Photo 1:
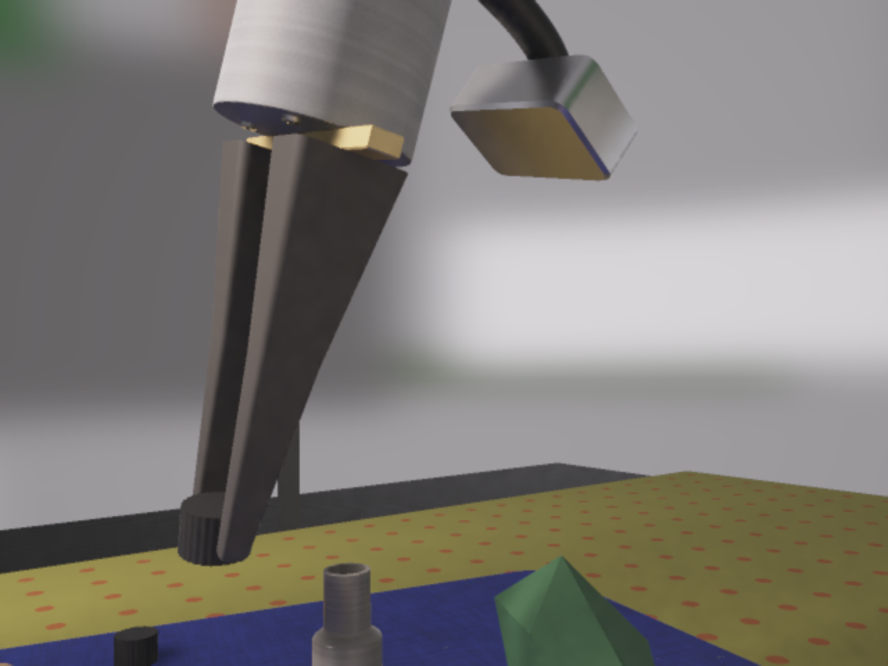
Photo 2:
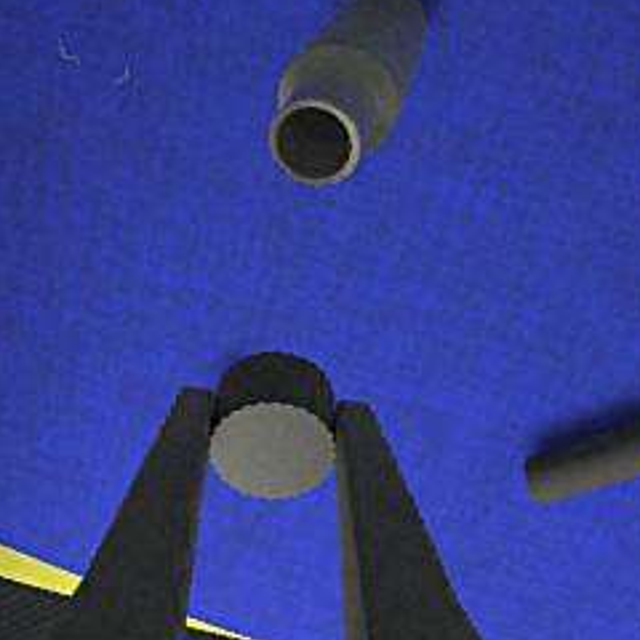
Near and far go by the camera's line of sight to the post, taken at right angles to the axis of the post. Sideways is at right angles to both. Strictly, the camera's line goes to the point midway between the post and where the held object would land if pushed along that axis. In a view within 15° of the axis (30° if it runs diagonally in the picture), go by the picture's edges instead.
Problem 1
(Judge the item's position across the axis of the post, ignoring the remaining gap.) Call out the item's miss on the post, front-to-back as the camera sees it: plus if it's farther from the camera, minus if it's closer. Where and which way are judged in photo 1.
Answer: -17 mm

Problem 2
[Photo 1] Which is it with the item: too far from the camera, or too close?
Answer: Too close to the camera, 17 mm.

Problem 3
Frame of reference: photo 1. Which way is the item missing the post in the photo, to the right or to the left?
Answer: It's missing it to the left.

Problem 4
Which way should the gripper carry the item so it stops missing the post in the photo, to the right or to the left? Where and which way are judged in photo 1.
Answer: It should carry it to the right.

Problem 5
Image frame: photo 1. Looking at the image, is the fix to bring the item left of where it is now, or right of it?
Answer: The fix is to bring it right.

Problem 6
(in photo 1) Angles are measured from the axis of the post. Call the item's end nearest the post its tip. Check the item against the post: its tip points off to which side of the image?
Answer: Left

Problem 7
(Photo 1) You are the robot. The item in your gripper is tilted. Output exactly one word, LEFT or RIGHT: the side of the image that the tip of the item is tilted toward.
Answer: LEFT

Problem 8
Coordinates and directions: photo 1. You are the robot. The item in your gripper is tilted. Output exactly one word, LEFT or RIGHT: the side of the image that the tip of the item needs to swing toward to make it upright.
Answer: RIGHT

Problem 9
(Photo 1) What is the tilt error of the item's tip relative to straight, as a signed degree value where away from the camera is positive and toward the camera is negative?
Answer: +11.3°

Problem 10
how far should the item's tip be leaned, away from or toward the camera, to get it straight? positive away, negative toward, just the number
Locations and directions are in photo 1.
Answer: -11.3°

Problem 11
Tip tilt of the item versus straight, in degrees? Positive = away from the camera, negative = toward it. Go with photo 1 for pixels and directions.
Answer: +11.3°
